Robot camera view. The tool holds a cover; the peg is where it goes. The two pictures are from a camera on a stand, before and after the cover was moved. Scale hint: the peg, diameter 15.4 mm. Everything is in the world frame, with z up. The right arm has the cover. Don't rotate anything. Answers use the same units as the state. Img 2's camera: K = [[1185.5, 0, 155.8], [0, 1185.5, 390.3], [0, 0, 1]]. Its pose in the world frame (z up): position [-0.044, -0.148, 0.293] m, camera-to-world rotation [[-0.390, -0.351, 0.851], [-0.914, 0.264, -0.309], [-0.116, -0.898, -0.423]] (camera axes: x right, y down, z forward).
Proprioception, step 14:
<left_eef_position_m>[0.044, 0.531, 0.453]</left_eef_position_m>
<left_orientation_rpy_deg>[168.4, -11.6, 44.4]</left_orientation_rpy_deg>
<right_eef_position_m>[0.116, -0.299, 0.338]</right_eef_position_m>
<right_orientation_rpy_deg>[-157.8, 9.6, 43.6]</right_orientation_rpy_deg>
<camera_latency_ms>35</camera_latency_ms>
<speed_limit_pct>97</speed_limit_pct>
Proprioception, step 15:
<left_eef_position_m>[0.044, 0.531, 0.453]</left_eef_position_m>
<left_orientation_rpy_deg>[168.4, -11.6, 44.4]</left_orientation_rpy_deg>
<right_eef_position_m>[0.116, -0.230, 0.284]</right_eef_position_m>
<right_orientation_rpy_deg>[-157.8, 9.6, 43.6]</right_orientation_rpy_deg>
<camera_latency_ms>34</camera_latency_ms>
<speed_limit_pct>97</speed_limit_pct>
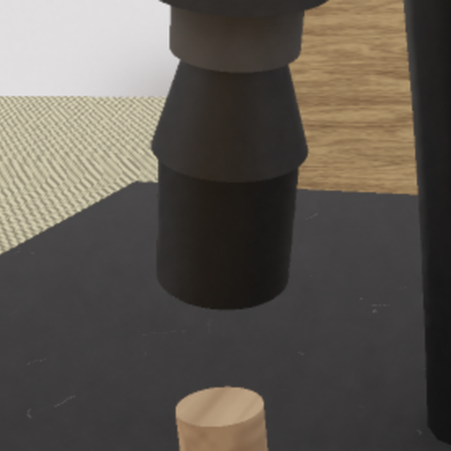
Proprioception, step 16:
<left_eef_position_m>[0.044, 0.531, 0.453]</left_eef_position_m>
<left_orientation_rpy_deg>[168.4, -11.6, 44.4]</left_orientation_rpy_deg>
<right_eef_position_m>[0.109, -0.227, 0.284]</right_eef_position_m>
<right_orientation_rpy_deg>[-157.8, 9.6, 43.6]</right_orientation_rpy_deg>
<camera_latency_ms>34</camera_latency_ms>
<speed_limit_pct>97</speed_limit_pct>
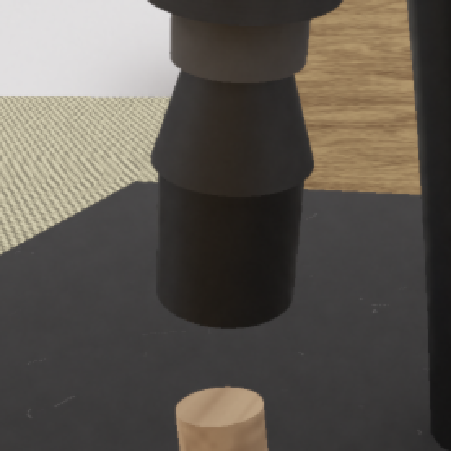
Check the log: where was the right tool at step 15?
[0.116, -0.230, 0.284]
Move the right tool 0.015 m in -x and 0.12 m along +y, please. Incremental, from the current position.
[-0.015, 0.120, 0.000]
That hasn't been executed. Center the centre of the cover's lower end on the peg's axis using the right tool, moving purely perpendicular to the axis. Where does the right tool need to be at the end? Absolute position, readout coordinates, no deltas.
[0.111, -0.225, 0.284]
